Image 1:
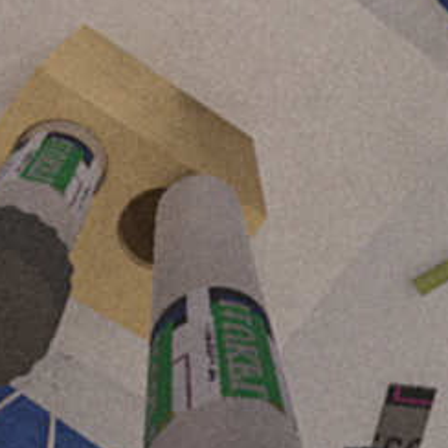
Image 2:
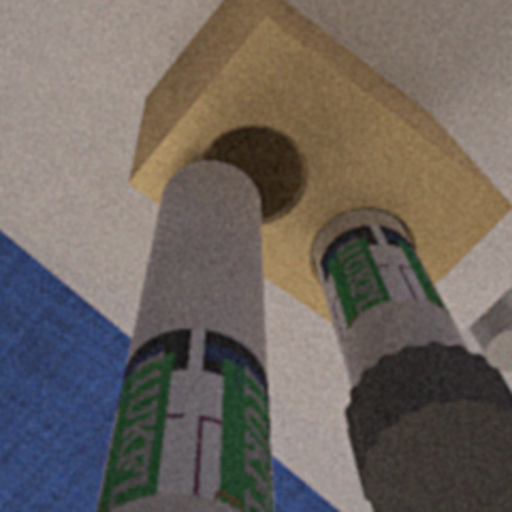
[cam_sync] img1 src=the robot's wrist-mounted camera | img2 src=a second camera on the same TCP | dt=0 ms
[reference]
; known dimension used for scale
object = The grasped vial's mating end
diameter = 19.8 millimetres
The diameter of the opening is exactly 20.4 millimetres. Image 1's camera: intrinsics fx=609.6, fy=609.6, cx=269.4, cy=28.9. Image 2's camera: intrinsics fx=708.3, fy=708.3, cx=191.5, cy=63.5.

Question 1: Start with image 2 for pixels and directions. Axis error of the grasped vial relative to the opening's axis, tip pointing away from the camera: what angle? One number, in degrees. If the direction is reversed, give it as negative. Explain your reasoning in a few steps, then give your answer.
If it were straight, the grasped vial would be seen about 28° from end-on
It's seen about 31° from end-on
Its tail end leans 31 - 28 = 3° away from the camera, so its tip points toward the camera
Answer: -3

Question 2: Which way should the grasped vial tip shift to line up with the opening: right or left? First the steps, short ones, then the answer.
Tip at (210, 202), opening at (252, 176)
Gap along the axis ≈ 1.9 mm
Pushed straight in, it lands at (210, 198)
Its miss has a component of 44.5 px left
Scale that way ≈ 4.98 px/mm
Offset = 44.5 / 4.98 = 8.9 mm
Answer: right

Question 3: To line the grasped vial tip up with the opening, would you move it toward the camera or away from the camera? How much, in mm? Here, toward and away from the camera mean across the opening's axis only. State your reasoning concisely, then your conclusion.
Image 2: tip at (210, 202), opening at (252, 176)
Image 1: tip at (198, 213), opening at (164, 229)
Let g be the gap along the axis, d the offset away from image 2's camera, and s the offset to the right in image 2
s ≈ -8.9 mm
In image 2 it looks 3.8 mm out along the axis: 0.44 g + 0.89 d + 0.06 s = 3.8
In image 1 it looks -4.5 mm out along the axis: 0.5 g - 0.83 d + 0.24 s = -4.5
Solving: g = 1.8 mm, d = 4.0 mm
Answer: 4.0 mm toward

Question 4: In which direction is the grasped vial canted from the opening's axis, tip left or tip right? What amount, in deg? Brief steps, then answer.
Tip at (210, 202)
50 mm back along its center line: (194, 400)
If it were straight, that would be at (218, 383)
The difference has a component of 25.5 px left
At about 7.53 px/mm, that's 25.5 / 7.53 = 3.4 mm
Its tail end leans asin(3.4 / 50) = 4° that way, so its tip points right
Answer: 4° right
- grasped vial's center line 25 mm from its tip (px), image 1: (204, 269)
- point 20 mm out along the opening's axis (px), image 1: (157, 280)
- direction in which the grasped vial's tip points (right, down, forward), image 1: [-0.16, -0.14, 0.98]
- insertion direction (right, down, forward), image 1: [-0.10, -0.20, 0.97]
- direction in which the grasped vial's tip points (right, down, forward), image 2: [0.07, -0.34, 0.94]
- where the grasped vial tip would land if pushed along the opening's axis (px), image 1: (199, 209)
